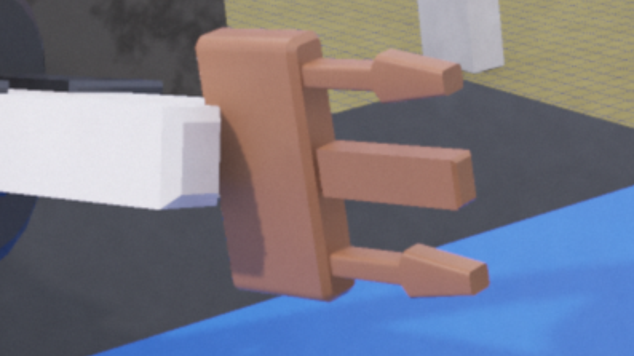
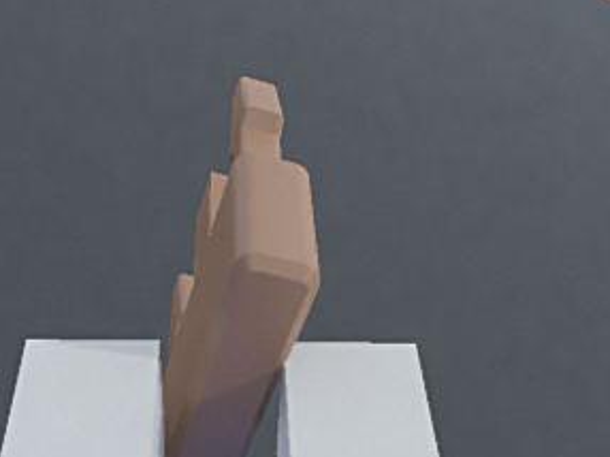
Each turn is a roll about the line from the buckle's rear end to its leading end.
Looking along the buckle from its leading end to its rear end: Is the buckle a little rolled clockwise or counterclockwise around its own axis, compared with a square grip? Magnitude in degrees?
Counterclockwise, 16°

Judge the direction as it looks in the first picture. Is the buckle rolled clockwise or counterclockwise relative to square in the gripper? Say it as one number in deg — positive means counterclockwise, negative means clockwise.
16

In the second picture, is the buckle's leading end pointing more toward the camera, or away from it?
Away
